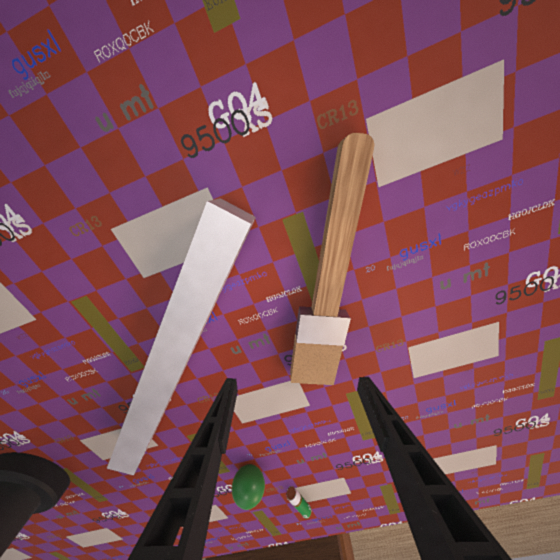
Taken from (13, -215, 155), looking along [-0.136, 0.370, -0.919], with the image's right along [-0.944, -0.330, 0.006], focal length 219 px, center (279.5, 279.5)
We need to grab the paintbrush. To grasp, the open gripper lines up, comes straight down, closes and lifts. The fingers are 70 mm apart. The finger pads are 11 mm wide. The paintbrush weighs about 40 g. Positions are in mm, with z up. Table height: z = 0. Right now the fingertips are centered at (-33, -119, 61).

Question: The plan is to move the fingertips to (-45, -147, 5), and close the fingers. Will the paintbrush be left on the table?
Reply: No

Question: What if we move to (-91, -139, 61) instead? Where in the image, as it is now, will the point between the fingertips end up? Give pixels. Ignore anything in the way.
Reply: (403, 384)

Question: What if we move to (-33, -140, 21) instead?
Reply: (303, 317)

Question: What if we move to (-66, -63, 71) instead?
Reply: (315, 468)

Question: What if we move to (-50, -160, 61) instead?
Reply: (356, 337)

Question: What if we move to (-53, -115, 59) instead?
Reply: (326, 393)

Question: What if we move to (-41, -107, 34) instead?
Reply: (299, 366)

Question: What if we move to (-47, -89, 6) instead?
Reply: (295, 359)

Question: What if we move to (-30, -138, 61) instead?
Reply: (306, 358)
